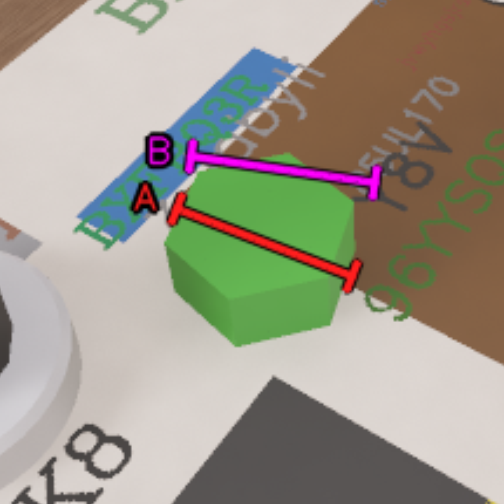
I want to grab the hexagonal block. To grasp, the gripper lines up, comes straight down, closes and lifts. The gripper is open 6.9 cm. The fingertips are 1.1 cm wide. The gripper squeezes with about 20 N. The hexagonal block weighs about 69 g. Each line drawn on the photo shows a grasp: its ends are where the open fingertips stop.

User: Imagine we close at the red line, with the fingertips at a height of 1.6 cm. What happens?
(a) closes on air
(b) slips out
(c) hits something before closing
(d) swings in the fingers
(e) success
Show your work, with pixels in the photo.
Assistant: Open fingertips: [176, 208] and [352, 276]
Way in: clear.
The fingers overlap it by 1.2 cm from their tips.
Width at the pads: 5.9 cm
Once gripped, the pads press on it about 10° from head-on.
Weight: about 69 g
Center of mass: [263, 247], 0.1 cm horizontally from the middle of where it's gripped
The pads can hold that.
Answer: e
